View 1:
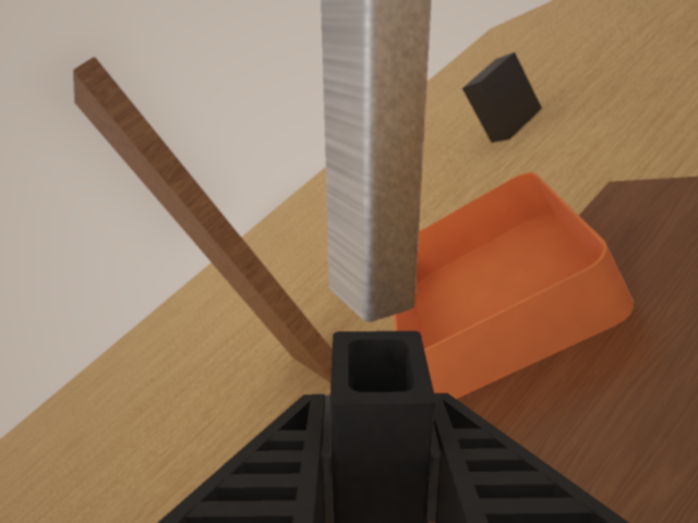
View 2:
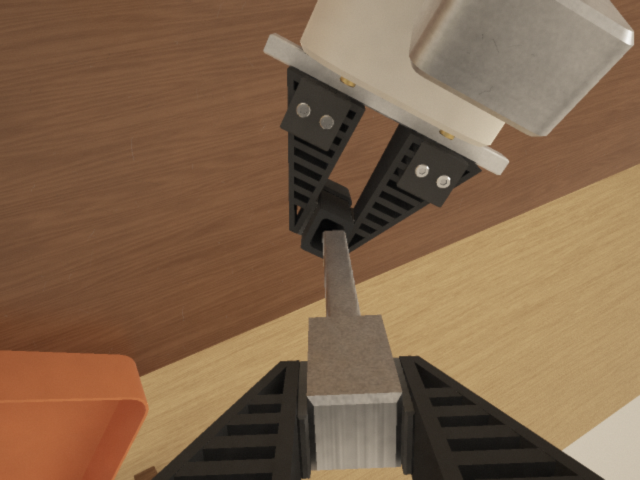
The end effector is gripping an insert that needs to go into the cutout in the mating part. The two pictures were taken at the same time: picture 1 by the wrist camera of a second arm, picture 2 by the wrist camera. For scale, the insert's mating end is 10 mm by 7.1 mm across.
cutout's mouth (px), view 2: [327, 236]
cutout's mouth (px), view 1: [379, 363]
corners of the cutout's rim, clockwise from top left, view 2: [323, 216], [346, 227], [330, 255], [308, 245]
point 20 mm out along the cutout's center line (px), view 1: [382, 225]
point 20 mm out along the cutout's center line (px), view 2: [328, 258]

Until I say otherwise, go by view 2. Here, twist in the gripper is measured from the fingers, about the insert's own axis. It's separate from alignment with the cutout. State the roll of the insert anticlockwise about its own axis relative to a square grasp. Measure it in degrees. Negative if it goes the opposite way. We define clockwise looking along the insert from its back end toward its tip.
0

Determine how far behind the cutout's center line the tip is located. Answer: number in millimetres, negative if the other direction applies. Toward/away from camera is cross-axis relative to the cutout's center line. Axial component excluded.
-1

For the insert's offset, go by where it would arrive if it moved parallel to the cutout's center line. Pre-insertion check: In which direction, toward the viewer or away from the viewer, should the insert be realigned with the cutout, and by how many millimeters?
Away from the viewer, 1 mm
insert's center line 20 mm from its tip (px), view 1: [372, 132]

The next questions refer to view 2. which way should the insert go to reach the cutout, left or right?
left

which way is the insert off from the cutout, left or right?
right
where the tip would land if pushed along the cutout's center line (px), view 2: [332, 233]
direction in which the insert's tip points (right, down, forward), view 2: [-0.01, -0.34, 0.94]
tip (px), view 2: [334, 245]
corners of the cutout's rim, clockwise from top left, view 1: [347, 339], [406, 339], [416, 391], [347, 392]
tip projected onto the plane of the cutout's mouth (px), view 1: [370, 371]

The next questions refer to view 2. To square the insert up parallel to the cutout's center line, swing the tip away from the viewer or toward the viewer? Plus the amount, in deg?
0 degrees
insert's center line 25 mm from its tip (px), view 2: [337, 278]

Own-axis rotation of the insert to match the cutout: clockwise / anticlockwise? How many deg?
29 degrees clockwise

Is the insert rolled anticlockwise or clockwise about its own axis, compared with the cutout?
anticlockwise

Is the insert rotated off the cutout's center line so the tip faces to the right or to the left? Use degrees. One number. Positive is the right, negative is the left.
0
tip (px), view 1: [370, 297]
